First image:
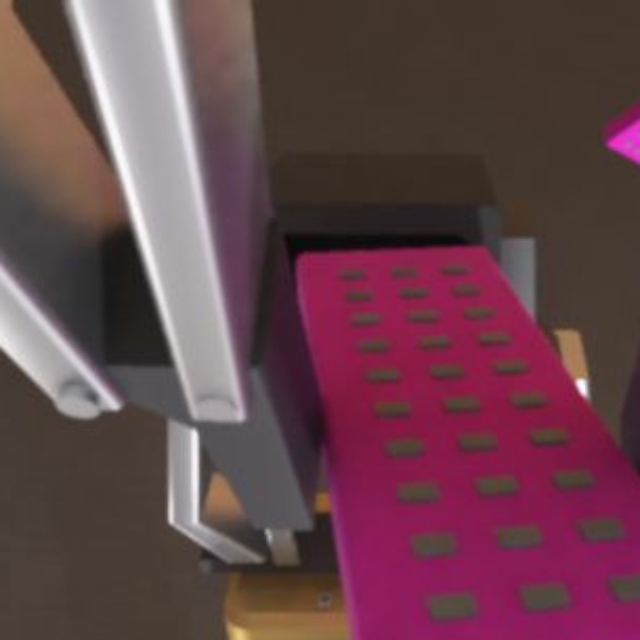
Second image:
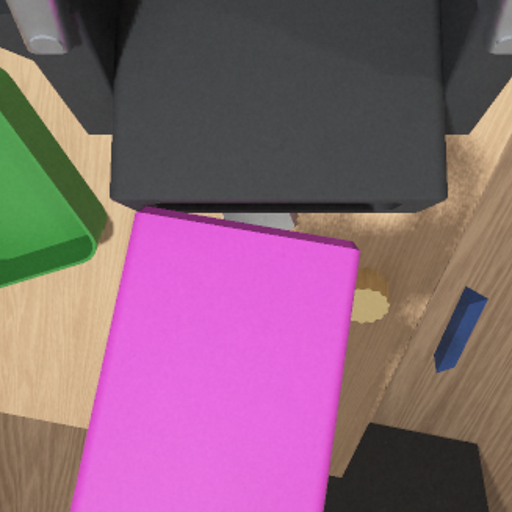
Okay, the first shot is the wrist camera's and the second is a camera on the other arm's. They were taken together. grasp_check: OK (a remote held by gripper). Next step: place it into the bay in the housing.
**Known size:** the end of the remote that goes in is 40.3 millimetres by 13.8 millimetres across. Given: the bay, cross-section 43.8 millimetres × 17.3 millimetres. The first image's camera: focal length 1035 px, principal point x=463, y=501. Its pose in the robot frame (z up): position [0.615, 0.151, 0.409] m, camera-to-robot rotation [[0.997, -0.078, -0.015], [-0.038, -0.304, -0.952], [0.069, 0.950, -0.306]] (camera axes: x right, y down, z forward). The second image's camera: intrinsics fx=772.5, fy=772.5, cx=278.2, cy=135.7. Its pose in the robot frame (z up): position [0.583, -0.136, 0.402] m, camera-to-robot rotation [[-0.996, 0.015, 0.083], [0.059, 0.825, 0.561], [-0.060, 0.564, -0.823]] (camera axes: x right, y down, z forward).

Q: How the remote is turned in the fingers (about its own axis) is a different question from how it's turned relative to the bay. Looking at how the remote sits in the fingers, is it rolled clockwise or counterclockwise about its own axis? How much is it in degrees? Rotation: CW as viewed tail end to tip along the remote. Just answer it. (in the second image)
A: counterclockwise, 0.1°

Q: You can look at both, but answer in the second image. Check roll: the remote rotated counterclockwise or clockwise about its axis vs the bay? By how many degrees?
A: counterclockwise, 0.1°

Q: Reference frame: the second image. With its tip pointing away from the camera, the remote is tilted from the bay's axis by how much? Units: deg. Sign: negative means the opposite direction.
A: 4.5

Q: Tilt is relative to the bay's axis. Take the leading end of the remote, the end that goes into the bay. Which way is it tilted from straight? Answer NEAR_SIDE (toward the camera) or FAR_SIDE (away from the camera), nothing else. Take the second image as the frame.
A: FAR_SIDE

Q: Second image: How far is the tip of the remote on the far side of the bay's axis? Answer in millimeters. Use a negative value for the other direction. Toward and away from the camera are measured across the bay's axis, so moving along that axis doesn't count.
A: 0.0

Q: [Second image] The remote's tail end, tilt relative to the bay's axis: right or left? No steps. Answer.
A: left

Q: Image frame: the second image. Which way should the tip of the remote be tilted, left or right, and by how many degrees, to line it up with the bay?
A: Left, 9.7 degrees

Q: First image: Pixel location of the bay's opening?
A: x=369, y=274

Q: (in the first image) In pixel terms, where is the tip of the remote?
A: x=393, y=279

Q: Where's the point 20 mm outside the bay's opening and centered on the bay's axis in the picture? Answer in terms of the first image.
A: x=363, y=299

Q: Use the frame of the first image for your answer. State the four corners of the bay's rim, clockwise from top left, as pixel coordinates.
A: x=264, y=233, x=471, y=234, x=470, y=313, x=270, y=313

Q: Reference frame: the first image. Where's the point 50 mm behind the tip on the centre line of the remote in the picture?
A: x=431, y=375

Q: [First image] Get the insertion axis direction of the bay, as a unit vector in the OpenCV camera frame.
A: [-0.02, -0.45, 0.89]

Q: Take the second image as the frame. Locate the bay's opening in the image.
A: x=278, y=206

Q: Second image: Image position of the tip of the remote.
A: x=249, y=227

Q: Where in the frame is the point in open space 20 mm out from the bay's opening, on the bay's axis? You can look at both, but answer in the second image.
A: x=278, y=318

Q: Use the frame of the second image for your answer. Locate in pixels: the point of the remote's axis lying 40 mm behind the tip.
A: x=207, y=459

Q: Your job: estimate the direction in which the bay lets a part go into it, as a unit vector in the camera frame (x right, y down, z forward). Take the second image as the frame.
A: [0.00, -0.98, 0.17]

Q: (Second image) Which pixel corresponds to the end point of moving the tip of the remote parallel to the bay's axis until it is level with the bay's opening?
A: x=249, y=206

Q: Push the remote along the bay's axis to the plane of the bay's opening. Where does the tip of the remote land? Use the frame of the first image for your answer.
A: x=393, y=274

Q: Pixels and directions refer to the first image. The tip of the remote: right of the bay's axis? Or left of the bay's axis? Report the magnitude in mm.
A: right, 5.3 mm

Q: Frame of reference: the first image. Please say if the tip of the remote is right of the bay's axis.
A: yes
